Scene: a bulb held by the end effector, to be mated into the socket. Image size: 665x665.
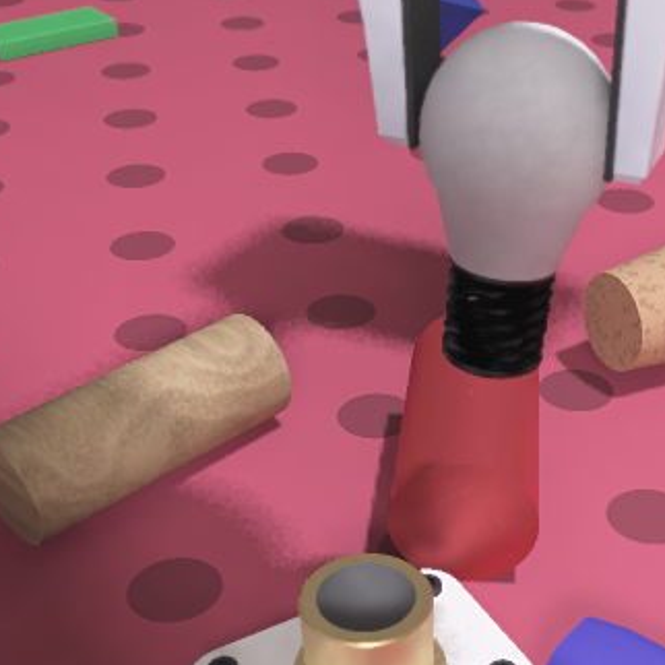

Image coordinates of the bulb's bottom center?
(491, 355)
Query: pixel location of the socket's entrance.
(366, 596)
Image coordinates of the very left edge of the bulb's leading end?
(441, 351)
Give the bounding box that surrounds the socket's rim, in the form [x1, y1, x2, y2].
[315, 563, 415, 632]
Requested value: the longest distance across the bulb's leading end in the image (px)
100 px
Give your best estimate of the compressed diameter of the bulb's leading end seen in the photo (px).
48 px
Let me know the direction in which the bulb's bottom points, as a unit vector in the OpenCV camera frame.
[-0.11, 0.76, 0.64]
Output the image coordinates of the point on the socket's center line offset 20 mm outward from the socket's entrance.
(359, 486)
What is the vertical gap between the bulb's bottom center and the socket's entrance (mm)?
31.2 mm
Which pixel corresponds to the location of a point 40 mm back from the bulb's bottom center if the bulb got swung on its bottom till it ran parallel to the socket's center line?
(503, 38)
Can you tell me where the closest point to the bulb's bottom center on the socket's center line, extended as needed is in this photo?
(355, 415)
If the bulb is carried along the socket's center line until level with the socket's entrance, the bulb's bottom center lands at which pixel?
(484, 532)
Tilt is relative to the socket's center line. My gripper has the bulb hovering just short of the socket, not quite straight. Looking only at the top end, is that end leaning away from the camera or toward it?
Away from the camera.
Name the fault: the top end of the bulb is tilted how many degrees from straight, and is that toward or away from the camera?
2.9 degrees away from the camera
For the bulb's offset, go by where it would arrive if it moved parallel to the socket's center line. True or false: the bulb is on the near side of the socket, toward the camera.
False
